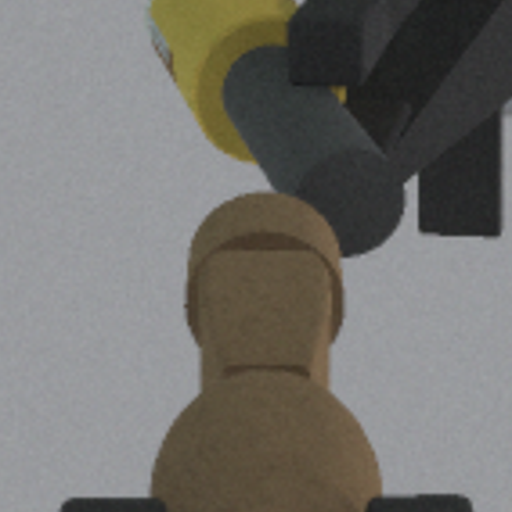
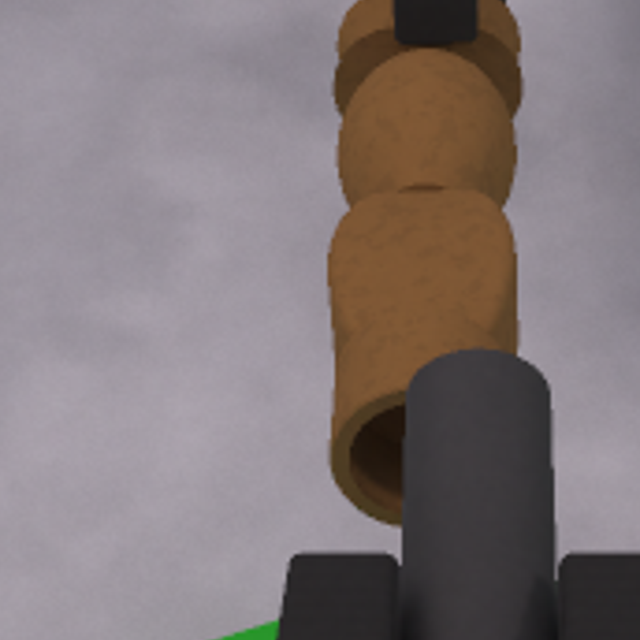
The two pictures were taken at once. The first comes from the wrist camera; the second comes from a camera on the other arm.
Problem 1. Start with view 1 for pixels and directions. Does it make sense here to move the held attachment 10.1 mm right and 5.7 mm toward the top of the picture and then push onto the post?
No. Tilt the held attachment's back end 11° right, pivoting on its leading end. Then make that move, and slide it straight on.
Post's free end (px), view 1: (349, 203)
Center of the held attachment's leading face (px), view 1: (264, 262)
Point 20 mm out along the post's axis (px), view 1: (394, 265)
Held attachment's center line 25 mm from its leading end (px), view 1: (265, 352)
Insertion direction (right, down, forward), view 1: [-0.19, -0.38, 0.90]
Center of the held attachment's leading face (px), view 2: (420, 460)
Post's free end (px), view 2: (478, 398)
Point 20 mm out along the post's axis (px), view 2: (478, 243)
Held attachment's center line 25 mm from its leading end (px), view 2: (423, 309)
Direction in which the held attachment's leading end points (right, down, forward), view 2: [-0.01, 0.58, -0.81]
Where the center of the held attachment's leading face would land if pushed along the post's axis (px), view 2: (420, 474)
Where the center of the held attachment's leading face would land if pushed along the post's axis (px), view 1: (261, 257)
